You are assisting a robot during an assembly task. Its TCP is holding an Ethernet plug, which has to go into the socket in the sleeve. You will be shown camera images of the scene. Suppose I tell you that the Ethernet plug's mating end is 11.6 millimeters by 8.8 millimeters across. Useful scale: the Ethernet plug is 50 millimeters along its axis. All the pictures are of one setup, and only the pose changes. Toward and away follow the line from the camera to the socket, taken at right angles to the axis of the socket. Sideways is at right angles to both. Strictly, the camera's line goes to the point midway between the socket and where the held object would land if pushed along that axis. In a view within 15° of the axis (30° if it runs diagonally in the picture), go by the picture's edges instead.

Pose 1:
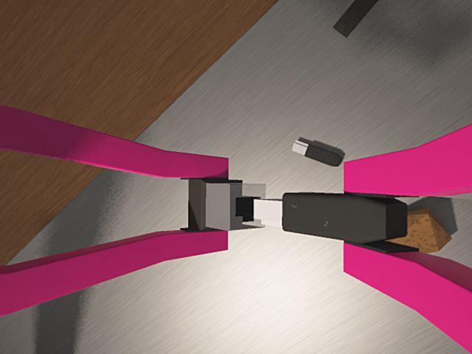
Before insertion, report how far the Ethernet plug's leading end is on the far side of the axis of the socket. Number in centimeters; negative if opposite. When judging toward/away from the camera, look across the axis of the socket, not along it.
0.00

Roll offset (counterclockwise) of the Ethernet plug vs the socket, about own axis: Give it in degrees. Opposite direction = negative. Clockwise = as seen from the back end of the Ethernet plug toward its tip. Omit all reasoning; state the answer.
0

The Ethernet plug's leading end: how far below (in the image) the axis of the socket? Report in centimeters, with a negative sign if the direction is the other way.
0.00
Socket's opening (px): (248, 206)

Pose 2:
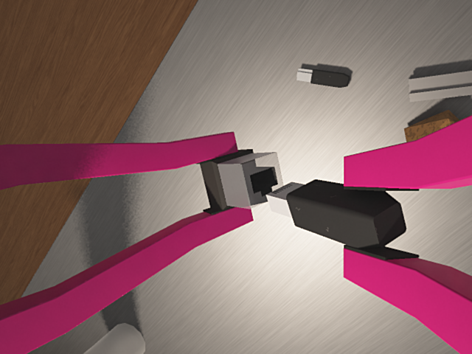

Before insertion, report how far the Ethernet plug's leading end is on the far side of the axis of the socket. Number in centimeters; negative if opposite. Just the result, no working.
0.33

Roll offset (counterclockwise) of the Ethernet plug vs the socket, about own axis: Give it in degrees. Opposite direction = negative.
8

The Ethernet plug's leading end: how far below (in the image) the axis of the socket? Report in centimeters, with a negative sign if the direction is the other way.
0.56
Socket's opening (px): (264, 179)

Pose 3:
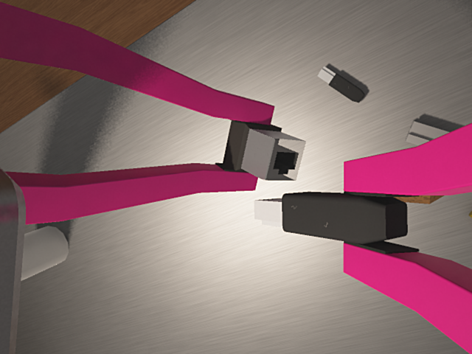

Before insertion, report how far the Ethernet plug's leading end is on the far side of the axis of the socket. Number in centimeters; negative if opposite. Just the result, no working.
-1.16

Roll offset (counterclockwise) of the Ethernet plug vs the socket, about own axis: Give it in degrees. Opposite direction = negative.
2

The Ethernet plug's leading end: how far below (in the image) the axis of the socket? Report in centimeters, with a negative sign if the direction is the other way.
1.93
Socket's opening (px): (286, 160)

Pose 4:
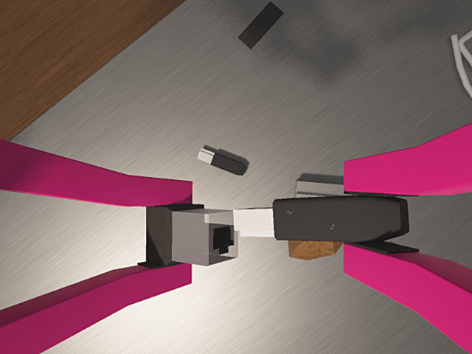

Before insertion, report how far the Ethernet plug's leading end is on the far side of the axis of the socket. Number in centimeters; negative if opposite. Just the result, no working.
-0.13

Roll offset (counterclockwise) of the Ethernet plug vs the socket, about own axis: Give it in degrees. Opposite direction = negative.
0

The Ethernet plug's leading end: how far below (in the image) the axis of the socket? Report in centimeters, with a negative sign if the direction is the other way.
-0.67
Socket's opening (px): (224, 237)

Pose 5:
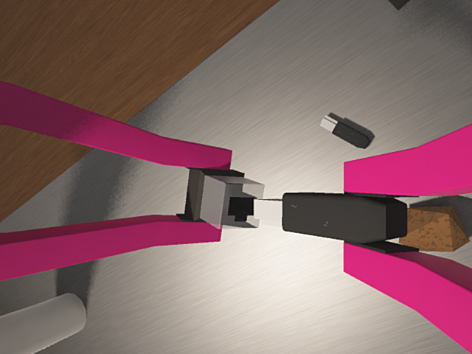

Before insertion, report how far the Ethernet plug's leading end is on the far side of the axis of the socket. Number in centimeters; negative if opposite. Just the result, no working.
0.32

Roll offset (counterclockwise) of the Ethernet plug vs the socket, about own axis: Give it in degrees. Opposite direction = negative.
2

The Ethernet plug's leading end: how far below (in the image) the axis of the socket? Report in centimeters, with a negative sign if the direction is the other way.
-0.29
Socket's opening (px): (242, 206)
